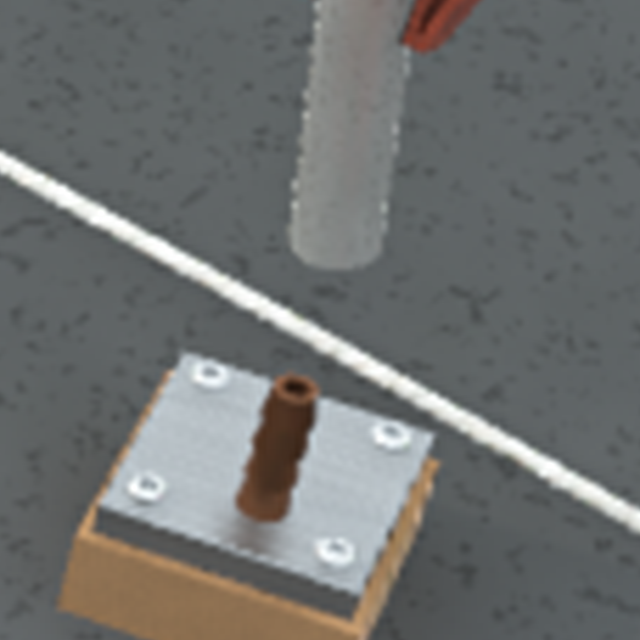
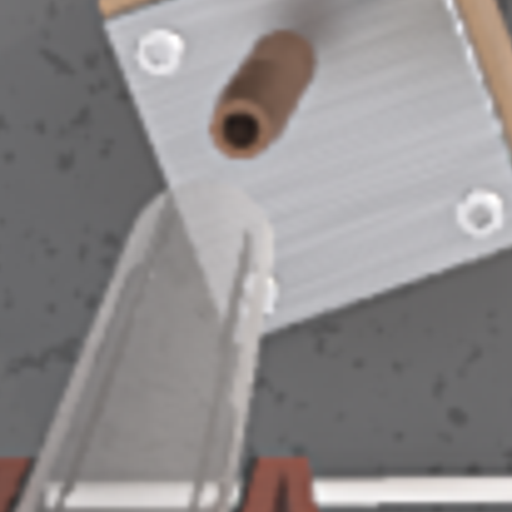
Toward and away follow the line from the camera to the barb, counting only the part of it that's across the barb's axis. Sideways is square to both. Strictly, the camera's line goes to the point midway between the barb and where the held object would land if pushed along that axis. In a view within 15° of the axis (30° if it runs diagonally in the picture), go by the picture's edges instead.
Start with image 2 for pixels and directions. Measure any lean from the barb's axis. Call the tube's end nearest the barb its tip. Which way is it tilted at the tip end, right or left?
left
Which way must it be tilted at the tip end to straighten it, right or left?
right
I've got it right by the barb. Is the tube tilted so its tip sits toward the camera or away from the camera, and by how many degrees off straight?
Tip away from the camera, 5°
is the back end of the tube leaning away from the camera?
no
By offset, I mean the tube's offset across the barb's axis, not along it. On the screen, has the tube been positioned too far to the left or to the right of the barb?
It has been positioned too far to the right.
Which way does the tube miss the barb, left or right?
right
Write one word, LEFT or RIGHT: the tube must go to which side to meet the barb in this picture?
LEFT
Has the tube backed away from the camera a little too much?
Yes
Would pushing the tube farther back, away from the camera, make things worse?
Yes
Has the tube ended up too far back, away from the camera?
Yes
